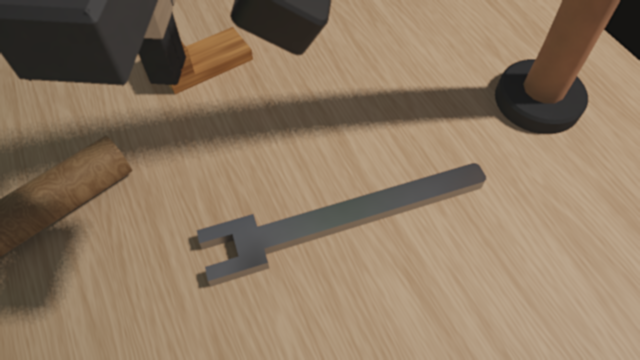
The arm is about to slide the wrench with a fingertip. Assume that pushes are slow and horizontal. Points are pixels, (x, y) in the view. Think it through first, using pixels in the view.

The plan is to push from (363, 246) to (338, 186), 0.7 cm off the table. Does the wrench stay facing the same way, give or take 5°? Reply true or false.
Center of mass: (336, 218)
Looking along the push, its line passes 1.2 cm right of the center of mass.
Pushing on the right turns it counterclockwise.
Answer: false
